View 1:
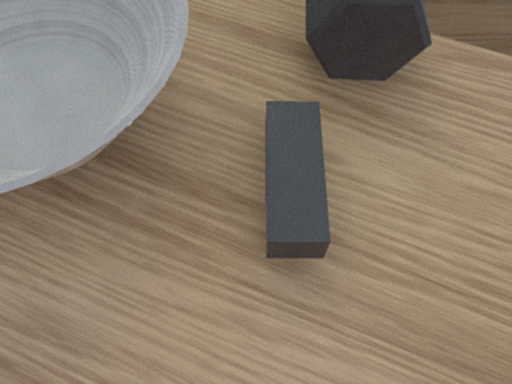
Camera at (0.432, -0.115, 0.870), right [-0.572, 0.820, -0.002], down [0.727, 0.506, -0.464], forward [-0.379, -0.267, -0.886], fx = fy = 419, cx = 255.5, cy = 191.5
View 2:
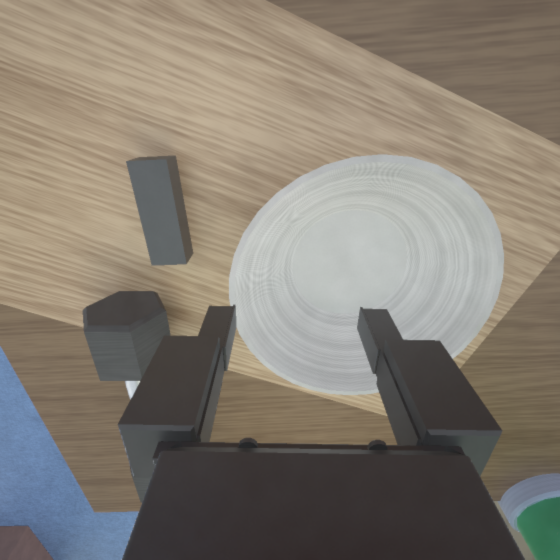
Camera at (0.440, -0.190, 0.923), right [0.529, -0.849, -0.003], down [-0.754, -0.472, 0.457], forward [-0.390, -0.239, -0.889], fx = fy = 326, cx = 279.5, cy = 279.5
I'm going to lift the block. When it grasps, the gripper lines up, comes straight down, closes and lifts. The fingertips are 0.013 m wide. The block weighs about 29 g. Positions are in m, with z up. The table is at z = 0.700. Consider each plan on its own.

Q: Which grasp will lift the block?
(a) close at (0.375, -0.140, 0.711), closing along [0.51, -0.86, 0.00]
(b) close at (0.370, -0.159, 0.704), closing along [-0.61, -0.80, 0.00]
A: (a)

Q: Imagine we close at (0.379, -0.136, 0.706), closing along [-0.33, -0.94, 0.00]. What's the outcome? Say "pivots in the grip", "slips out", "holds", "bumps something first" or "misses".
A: slips out

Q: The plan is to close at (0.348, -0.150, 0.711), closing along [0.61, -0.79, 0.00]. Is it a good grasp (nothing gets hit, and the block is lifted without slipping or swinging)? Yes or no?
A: Yes

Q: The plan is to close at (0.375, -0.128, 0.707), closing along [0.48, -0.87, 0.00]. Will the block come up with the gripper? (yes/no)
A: yes

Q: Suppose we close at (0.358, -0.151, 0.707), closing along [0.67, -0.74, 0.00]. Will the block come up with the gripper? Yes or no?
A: Yes

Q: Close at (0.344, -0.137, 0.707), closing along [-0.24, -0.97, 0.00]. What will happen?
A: A finger hits the block on the way in.

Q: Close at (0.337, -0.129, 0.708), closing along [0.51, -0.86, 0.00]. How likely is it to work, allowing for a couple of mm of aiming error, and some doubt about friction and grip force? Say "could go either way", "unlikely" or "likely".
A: unlikely

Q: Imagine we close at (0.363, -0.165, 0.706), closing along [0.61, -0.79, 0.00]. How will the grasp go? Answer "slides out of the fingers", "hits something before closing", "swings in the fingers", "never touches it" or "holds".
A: hits something before closing
